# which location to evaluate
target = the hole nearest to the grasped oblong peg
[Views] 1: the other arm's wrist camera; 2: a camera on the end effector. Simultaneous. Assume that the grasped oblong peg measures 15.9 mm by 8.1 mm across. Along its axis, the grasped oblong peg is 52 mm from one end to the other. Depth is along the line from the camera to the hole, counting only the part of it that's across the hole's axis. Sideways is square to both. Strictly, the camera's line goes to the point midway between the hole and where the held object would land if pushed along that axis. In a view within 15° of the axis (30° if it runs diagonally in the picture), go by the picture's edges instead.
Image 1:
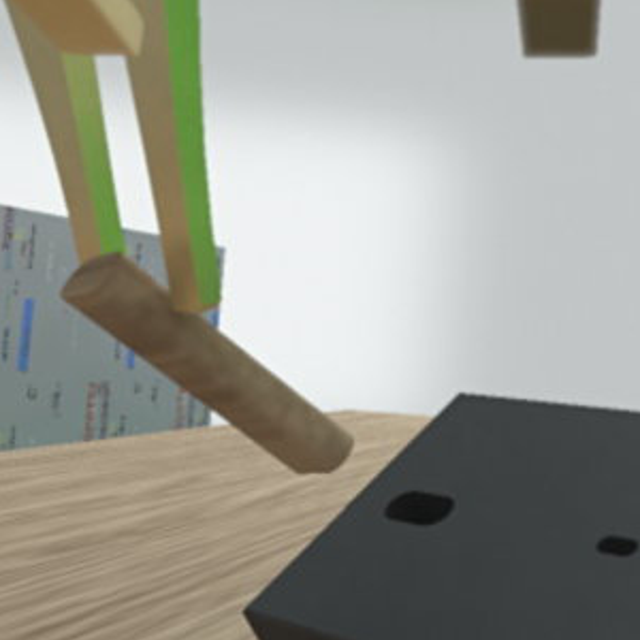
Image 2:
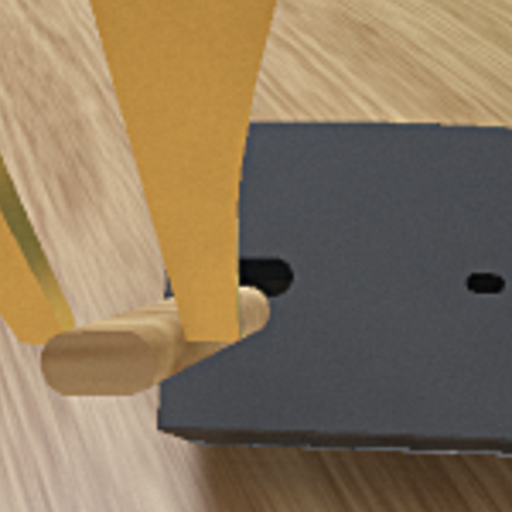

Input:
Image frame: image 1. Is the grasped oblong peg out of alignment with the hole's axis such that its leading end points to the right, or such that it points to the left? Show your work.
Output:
Leading end at [323, 454]
50 mm back along its center line: [99, 281]
If it were straight, that would be at [196, 208]
The difference has a component of 119.0 px to the left
At about 6.65 px/mm, that's 119.0 / 6.65 = 17.9 mm
Its back end leans asin(17.9 / 50) = 21° that way, so its leading end points to the right
Final answer: right
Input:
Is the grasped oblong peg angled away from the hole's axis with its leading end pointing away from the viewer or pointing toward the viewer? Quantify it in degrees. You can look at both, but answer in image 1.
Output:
4° away
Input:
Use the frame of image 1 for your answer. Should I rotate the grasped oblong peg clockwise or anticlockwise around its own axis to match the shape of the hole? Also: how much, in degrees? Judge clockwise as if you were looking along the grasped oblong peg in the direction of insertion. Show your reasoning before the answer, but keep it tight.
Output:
Across its leading end, its midline runs from [312, 474] to [333, 434]
Matched to the hole, that would run from [312, 474] to [334, 434]
So it's rolled about 2° anticlockwise
Final answer: 2° clockwise
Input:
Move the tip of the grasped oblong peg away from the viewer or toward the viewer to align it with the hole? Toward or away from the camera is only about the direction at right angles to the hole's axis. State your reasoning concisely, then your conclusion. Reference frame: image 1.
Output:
Image 1: leading end at [323, 454], hole at [418, 508]
Image 2: leading end at [225, 310], hole at [253, 276]
Let g be the gap along the axis, d the offset away from image 1's camera, and s the offset to the right in image 1
s ≈ -10.9 mm
In image 1 it looks 16.1 mm out along the axis: 0.84 g + 0.53 d + 0.01 s = 16.1
In image 2 it looks -3.0 mm out along the axis: 0.29 g + 0.85 d + 0.45 s = -3.0
Solving: g = 22.8 mm, d = -5.5 mm
Final answer: away
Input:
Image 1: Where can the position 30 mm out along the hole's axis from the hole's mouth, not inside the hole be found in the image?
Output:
[356, 380]
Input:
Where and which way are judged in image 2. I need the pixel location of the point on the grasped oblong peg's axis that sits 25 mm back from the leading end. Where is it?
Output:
[174, 331]
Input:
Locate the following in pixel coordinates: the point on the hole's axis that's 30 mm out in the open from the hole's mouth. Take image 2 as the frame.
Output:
[230, 232]
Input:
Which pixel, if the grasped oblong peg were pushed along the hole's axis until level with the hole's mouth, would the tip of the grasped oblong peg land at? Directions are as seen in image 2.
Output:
[244, 335]
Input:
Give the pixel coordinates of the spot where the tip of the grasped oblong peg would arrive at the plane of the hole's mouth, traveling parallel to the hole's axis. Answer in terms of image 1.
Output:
[373, 550]
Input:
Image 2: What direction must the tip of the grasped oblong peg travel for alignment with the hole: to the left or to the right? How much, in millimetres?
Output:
7.8 mm right
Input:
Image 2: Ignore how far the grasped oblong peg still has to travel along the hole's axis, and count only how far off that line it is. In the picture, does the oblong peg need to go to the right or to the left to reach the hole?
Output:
It needs to go to the right.
